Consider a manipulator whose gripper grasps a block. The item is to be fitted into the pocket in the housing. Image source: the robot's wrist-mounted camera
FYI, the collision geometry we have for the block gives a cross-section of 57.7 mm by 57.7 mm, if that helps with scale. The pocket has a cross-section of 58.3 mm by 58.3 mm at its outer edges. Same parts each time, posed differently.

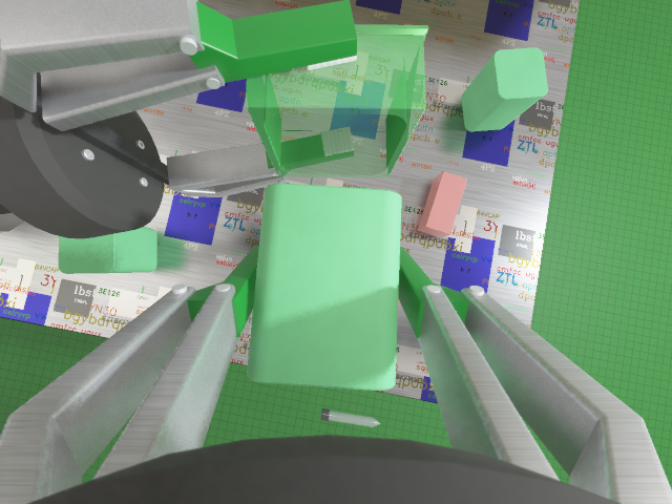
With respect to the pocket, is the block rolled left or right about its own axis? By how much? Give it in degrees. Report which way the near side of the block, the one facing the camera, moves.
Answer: 0 deg
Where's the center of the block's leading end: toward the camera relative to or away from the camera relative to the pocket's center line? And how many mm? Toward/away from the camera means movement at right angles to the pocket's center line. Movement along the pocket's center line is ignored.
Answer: away, 7 mm
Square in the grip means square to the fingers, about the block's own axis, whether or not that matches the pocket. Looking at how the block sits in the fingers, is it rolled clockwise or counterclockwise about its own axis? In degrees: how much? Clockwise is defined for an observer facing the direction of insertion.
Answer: 0 deg
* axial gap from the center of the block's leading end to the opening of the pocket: 25 mm

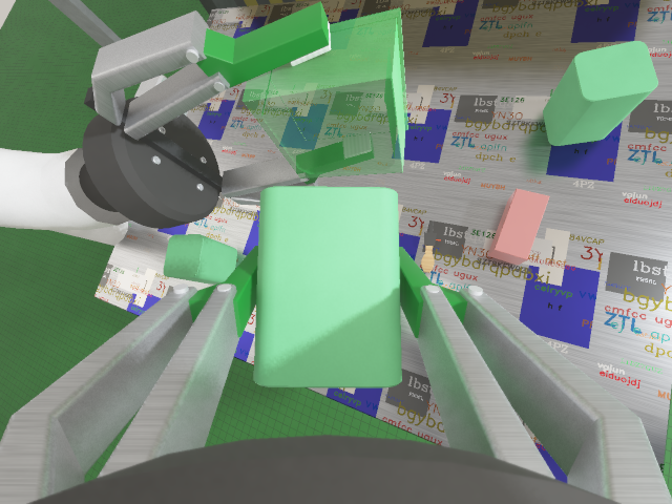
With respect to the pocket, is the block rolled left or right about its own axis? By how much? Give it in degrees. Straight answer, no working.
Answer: right, 18 deg
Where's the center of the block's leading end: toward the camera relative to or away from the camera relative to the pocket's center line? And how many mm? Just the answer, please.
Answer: away, 3 mm
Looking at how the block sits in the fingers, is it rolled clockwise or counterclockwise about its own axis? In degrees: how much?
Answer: 0 deg
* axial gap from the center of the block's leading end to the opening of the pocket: 35 mm

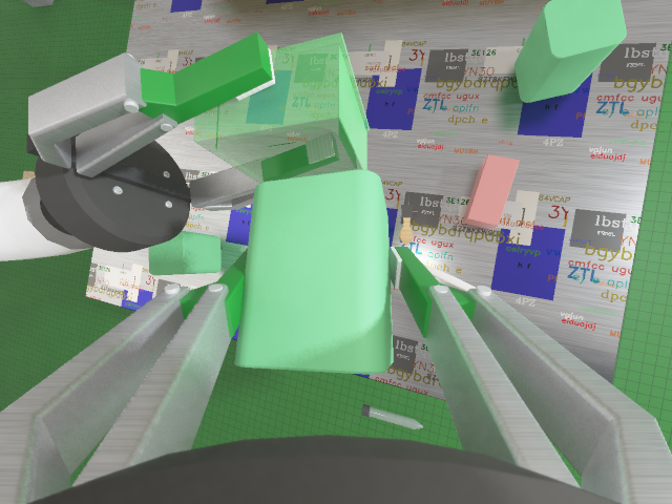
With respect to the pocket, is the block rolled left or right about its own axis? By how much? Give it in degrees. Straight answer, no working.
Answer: right, 1 deg
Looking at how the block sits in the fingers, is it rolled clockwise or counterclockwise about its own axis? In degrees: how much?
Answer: counterclockwise, 16 deg
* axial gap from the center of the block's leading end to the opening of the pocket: 22 mm

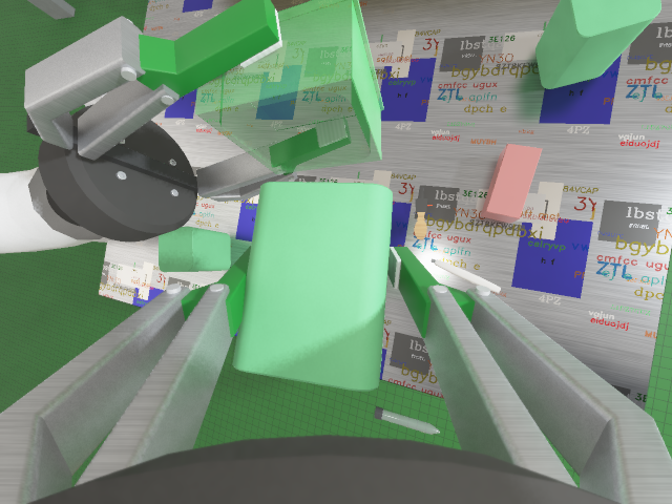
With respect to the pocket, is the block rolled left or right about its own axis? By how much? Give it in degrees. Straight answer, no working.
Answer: right, 7 deg
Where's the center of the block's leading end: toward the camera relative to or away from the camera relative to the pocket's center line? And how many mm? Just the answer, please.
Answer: away, 8 mm
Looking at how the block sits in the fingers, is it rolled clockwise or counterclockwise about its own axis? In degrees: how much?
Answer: counterclockwise, 12 deg
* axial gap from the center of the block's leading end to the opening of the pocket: 30 mm

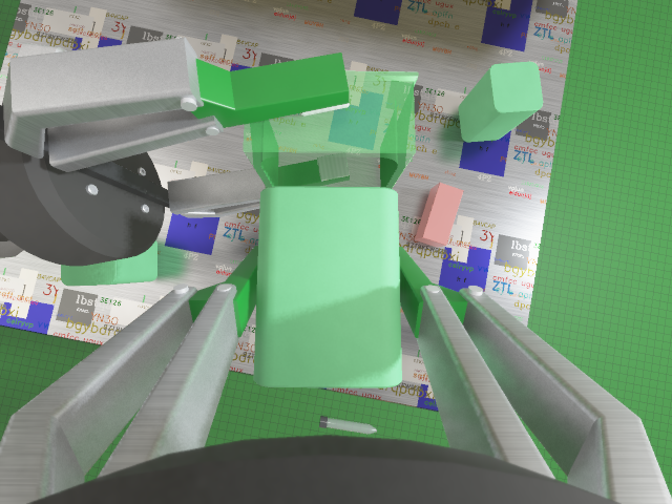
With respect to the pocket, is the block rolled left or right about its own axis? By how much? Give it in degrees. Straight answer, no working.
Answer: 0 deg
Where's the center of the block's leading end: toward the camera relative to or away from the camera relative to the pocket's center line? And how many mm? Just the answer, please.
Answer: 0 mm
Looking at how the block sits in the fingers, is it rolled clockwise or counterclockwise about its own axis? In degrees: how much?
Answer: 0 deg
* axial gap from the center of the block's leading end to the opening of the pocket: 12 mm

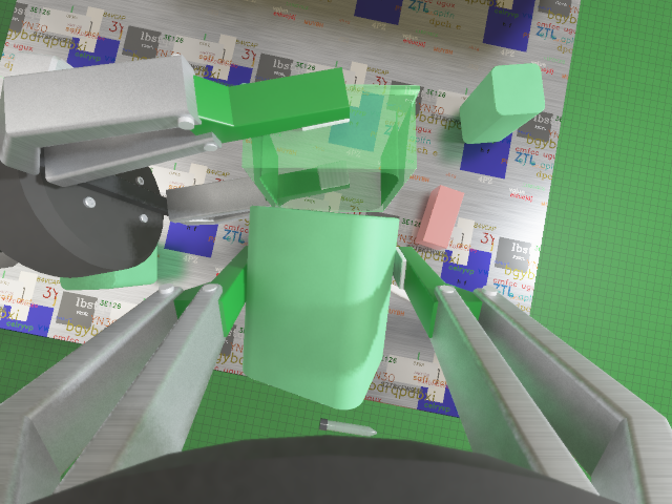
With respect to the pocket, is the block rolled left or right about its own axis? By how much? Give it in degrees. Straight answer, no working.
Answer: left, 22 deg
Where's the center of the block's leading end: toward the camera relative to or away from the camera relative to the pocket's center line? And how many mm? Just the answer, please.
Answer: toward, 5 mm
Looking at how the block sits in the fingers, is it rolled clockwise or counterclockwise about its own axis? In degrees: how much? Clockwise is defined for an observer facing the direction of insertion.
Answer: counterclockwise, 22 deg
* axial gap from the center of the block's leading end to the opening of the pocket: 10 mm

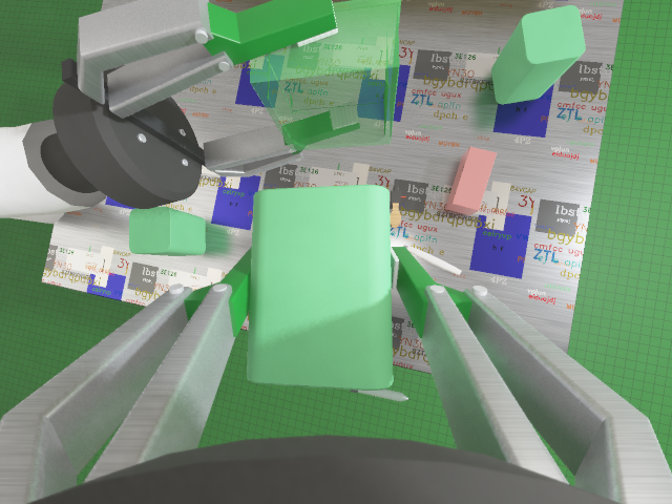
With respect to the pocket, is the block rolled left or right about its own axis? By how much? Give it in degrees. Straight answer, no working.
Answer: 0 deg
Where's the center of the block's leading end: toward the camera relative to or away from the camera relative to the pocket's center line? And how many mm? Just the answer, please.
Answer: toward, 9 mm
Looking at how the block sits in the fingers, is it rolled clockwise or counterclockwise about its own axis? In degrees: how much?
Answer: counterclockwise, 9 deg
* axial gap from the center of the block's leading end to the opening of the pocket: 52 mm

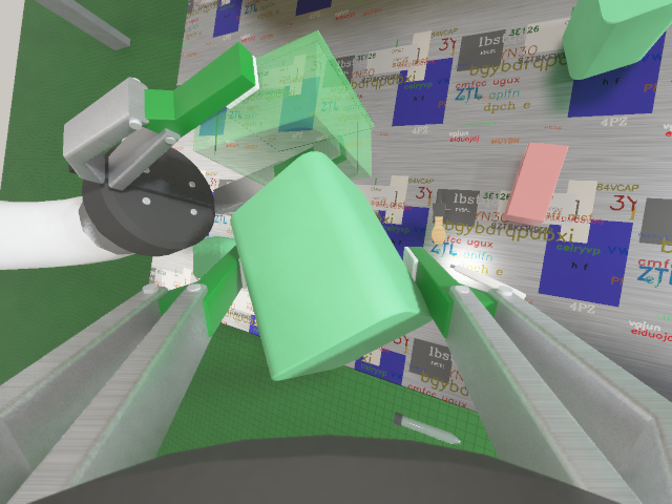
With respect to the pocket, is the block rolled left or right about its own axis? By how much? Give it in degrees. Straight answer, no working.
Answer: left, 2 deg
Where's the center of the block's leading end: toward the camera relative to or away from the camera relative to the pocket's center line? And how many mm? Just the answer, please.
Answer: away, 4 mm
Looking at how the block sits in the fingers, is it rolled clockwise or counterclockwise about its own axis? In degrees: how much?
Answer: counterclockwise, 33 deg
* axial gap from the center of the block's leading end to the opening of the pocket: 22 mm
